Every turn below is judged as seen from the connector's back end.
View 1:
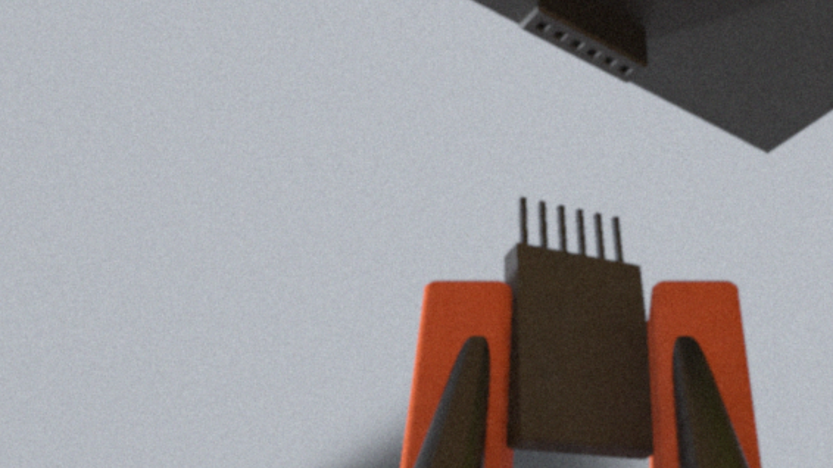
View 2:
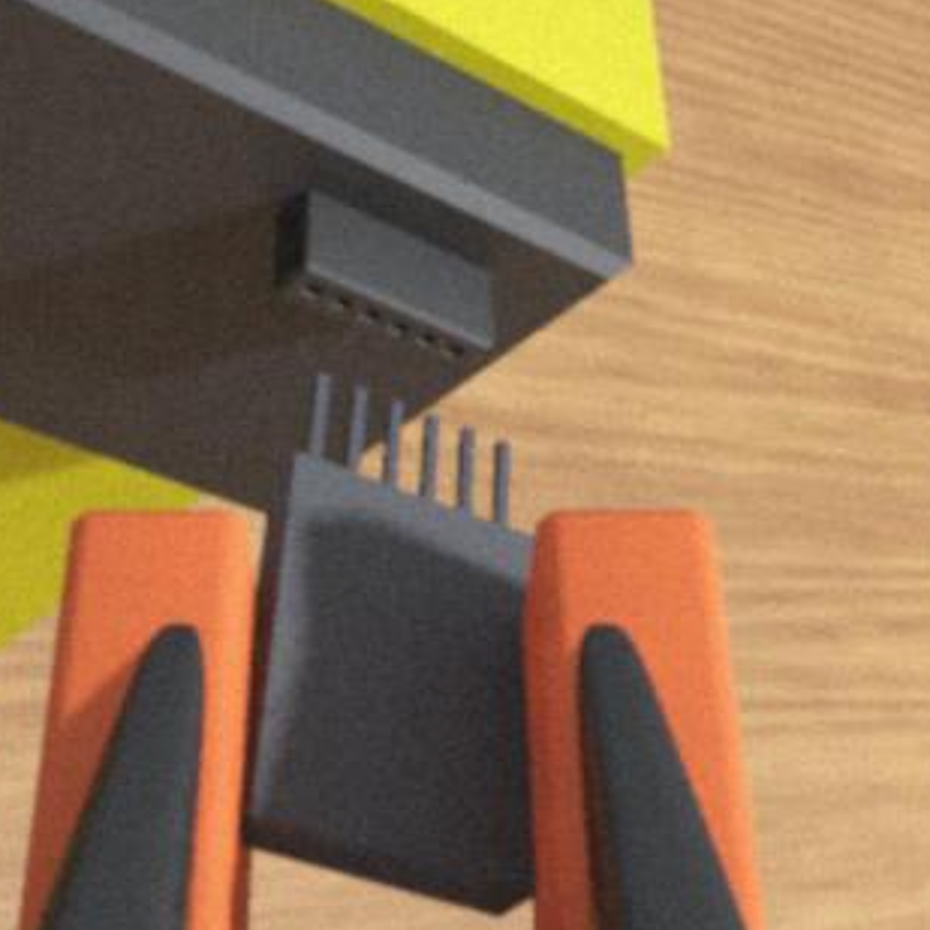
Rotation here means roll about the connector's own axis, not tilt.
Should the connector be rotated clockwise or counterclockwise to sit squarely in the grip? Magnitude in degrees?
counterclockwise, 28°
